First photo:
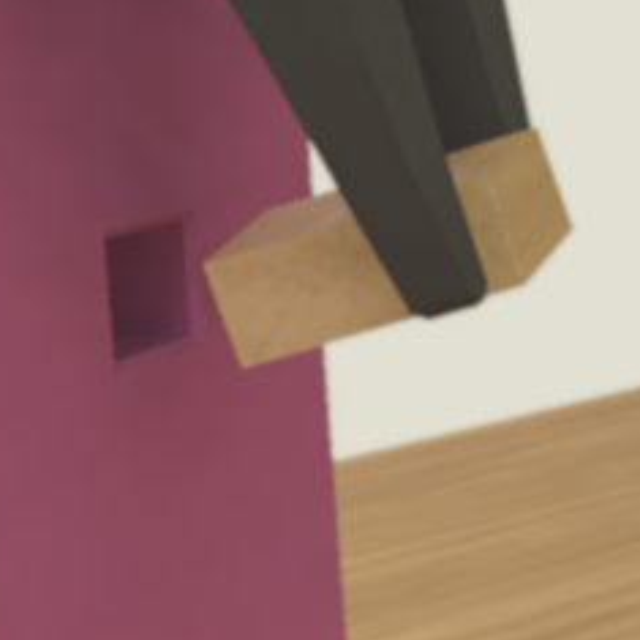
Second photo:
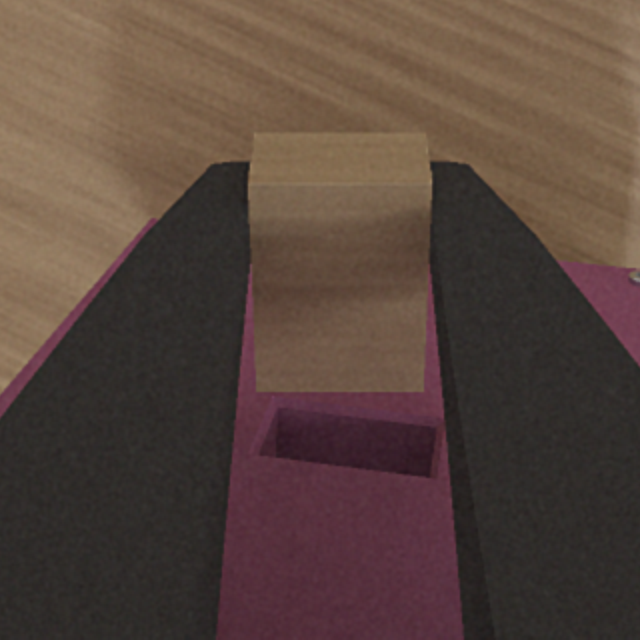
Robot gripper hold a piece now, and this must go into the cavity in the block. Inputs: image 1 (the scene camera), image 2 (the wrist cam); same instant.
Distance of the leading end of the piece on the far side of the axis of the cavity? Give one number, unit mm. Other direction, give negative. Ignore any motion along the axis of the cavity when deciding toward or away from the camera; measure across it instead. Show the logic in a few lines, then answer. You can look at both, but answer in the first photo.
The first photo: leading end at (253, 288), cavity at (155, 289)
The second photo: leading end at (340, 361), cavity at (350, 435)
Let g be the gap along the axis, d the offset away from the first photo's camera, and s the offset downward in the first photo
s ≈ 0.2 mm
In the first photo it looks 9.6 mm out along the axis: 0.92 g + 0.39 d = 9.6
In the second photo it looks -1.7 mm across the axis (right is positive): -0.97 d + 0.23 s = -1.7
Solving: g = 9.7 mm, d = 1.8 mm
Answer: +1.8

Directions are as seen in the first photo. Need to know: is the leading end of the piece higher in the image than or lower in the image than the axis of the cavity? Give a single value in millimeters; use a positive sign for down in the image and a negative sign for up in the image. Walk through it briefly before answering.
Leading end at (253, 288), cavity at (155, 289)
Gap along the axis ≈ 9.6 mm
Pushed straight in, it lands at (162, 291)
Its miss has a component of 2.4 px down in the image
Scale that way ≈ 10.22 px/mm
Offset = 2.4 / 10.22 = 0.2 mm
Answer: +0.2

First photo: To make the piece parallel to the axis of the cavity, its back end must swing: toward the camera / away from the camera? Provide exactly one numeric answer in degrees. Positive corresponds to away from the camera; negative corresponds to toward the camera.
+1

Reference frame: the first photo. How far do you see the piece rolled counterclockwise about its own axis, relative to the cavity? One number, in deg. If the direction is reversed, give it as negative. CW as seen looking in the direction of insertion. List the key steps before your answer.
Across its leading end, its midline runs from (234, 237) to (272, 338)
Matched to the cavity, that would run from (237, 235) to (269, 340)
So it's rolled about 10° counterclockwise
Answer: +10
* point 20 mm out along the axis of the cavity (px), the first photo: (346, 282)
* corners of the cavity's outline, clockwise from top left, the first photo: (107, 240), (190, 218), (200, 335), (117, 363)
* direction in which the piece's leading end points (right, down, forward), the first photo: [-0.91, 0.26, 0.33]
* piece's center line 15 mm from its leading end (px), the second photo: (340, 263)
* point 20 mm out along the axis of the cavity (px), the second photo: (357, 287)
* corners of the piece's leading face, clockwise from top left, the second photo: (261, 332), (418, 332), (423, 392), (256, 392)
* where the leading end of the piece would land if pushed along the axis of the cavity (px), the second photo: (336, 431)

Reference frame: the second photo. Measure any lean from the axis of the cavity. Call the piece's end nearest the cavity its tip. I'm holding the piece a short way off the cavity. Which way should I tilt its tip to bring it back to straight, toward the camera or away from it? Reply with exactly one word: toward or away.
toward

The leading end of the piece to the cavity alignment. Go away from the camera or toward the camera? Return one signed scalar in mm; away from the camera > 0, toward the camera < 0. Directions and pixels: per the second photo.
-0.6

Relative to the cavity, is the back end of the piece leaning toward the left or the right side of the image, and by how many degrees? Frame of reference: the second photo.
Toward the left side, 2 degrees

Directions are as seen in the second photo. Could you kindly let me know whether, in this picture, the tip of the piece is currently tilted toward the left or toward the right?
The tip is tilted toward the right.
